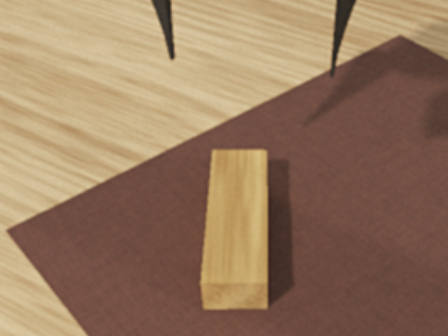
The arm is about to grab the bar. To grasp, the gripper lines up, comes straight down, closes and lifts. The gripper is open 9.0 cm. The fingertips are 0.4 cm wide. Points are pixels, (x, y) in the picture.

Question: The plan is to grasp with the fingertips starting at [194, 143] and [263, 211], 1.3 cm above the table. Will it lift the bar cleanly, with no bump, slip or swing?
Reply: No.
